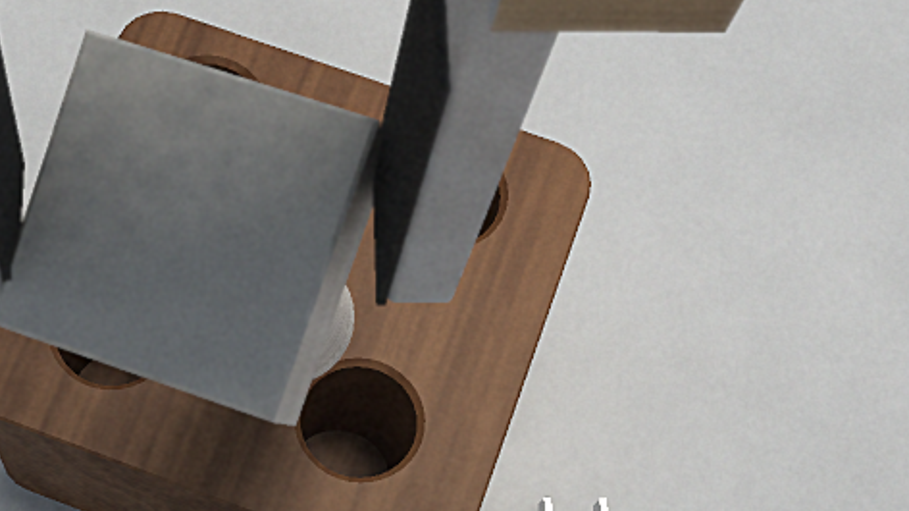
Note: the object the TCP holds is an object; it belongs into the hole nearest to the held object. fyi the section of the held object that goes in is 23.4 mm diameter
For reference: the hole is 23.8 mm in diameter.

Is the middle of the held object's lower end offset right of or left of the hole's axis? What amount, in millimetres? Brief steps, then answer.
Bottom at (289, 319), hole at (359, 419)
Gap along the axis ≈ 38.3 mm
Pushed straight in, it lands at (276, 390)
Its miss has a component of 87.4 px left
Scale that way ≈ 4.93 px/mm
Offset = 87.4 / 4.93 = 17.7 mm
So: left, 17.7 mm

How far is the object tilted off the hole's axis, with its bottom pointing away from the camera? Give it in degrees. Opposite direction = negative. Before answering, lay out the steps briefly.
Bottom at (289, 319)
50 mm back along its center line: (254, 289)
If it were straight, that would be at (311, 188)
The difference has a component of 102.7 px closer to the camera
At about 6.36 px/mm, that's 102.7 / 6.36 = 16.1 mm
Its top leans asin(16.1 / 50) = 19° that way, so its bottom points farther from the camera
So: 19

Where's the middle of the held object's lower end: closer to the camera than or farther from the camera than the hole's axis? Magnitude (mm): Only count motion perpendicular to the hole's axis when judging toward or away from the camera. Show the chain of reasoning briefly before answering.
Bottom at (289, 319), hole at (359, 419)
Gap along the axis ≈ 38.3 mm
Pushed straight in, it lands at (276, 390)
Its miss has a component of 7.6 px farther from the camera
Scale that way ≈ 4.66 px/mm
Offset = 7.6 / 4.66 = 1.6 mm
So: farther, 1.6 mm

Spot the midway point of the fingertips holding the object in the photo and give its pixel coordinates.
(197, 233)

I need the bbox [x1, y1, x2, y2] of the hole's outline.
[300, 364, 418, 475]

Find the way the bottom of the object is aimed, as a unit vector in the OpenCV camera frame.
[0.18, -0.03, 0.98]

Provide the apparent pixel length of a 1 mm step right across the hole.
5.0

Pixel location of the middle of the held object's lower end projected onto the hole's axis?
(383, 352)
